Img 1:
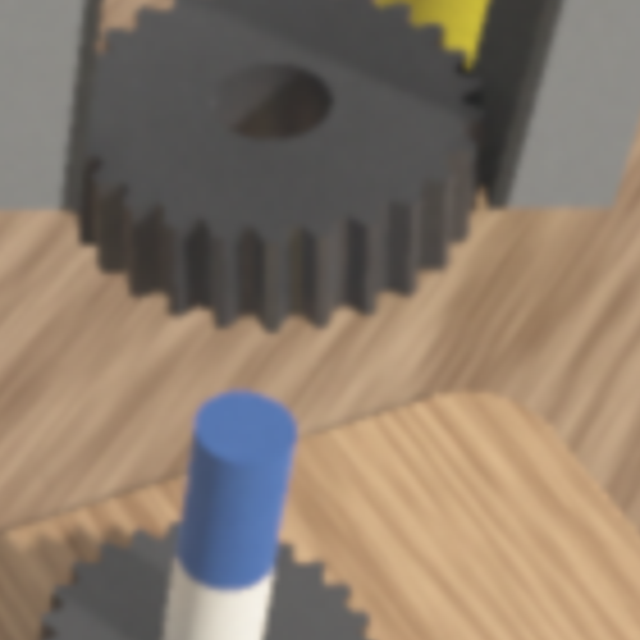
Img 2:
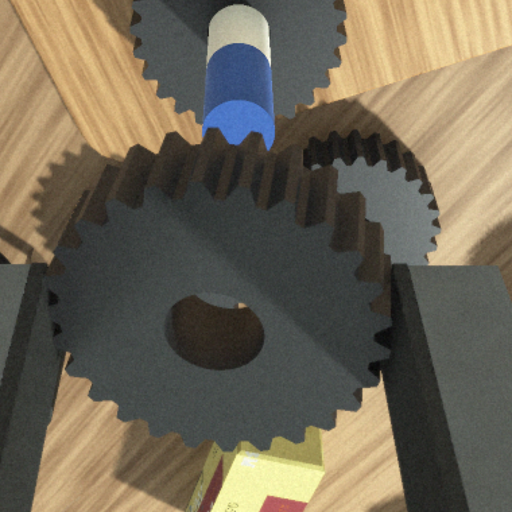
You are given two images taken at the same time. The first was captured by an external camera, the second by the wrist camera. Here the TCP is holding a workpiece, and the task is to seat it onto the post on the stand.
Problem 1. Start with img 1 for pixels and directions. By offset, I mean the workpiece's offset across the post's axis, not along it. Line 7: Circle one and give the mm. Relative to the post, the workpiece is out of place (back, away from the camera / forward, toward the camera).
Forward, toward the camera, 0.9 mm
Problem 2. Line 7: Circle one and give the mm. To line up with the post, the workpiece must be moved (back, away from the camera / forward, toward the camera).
Back, away from the camera, 0.9 mm
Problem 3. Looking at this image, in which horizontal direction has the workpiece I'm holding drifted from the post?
To the left.
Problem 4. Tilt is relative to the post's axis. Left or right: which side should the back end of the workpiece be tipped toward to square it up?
Right
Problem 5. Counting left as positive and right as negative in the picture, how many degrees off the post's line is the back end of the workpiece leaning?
7°
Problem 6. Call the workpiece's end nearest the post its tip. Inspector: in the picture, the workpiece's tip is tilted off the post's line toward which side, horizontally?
Right
